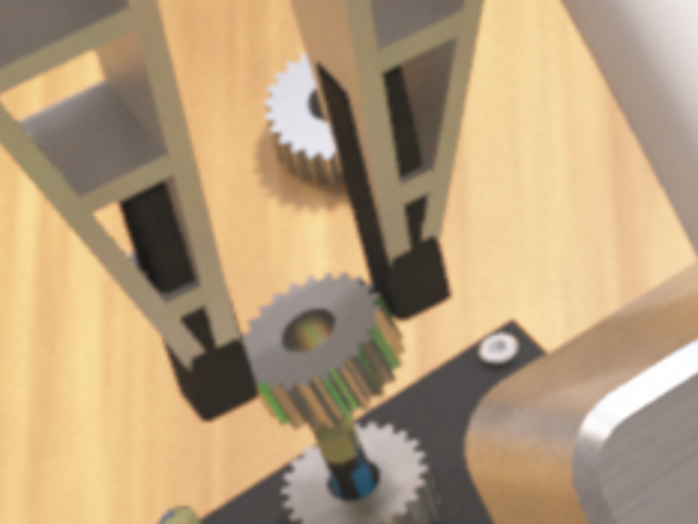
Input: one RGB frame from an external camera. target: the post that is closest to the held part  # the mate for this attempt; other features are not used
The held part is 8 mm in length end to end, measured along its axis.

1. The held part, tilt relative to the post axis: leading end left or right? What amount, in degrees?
8.4° right
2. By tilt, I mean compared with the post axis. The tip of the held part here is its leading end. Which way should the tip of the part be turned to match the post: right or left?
Left
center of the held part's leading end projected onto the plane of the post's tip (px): (352, 418)
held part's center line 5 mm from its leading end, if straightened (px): (323, 344)
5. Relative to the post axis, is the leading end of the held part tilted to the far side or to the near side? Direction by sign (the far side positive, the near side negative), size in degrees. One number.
-5.1
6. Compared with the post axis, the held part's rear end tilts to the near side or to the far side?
far side
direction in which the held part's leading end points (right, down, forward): [0.36, 0.60, 0.71]
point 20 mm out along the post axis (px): (288, 316)
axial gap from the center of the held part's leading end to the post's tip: 9.3 mm
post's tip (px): (329, 419)
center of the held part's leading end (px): (334, 371)
